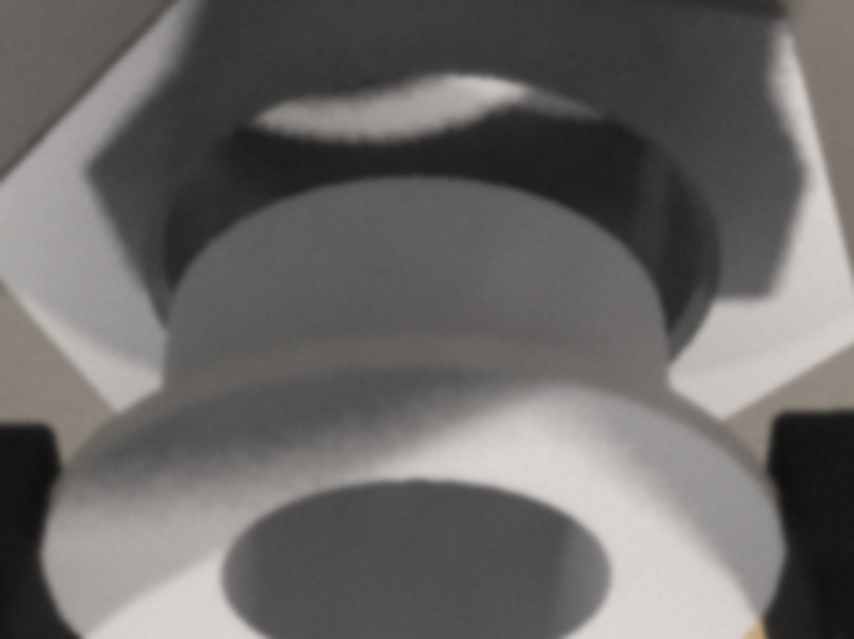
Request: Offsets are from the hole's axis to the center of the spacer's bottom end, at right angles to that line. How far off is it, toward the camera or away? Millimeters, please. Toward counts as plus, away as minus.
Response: -0.7 mm

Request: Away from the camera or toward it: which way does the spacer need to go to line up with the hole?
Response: toward

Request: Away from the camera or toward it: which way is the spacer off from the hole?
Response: away

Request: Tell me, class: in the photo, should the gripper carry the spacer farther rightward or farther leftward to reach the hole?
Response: It should carry it farther rightward.

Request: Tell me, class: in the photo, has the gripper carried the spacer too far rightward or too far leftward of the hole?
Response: It has carried it too far leftward.
